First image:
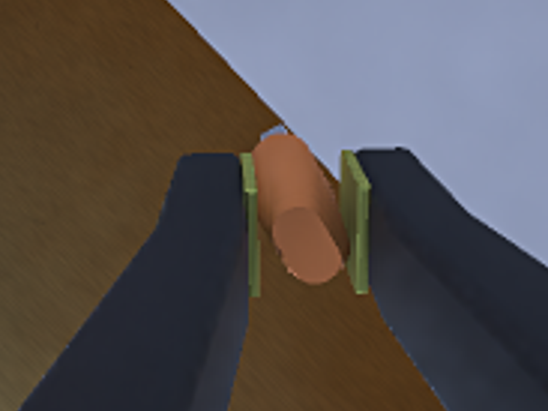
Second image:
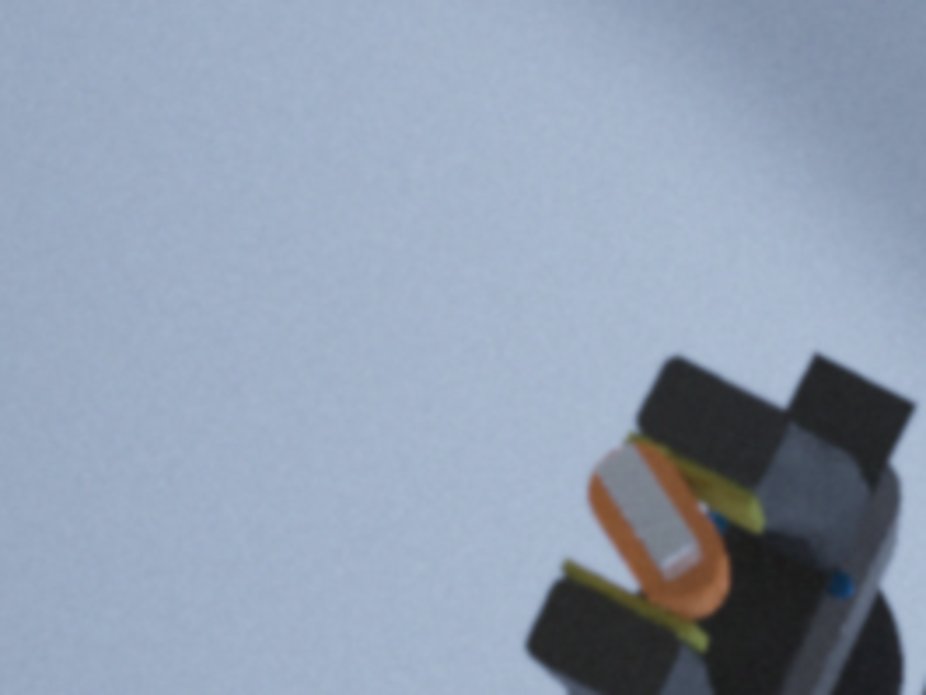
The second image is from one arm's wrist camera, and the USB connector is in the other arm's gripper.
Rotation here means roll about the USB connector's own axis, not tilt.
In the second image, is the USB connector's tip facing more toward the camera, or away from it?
toward
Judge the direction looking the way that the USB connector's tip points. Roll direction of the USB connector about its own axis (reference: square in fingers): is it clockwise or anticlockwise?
anticlockwise
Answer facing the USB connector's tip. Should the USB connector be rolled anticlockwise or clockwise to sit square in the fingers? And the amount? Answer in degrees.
anticlockwise, 29°
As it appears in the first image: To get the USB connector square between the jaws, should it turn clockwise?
yes
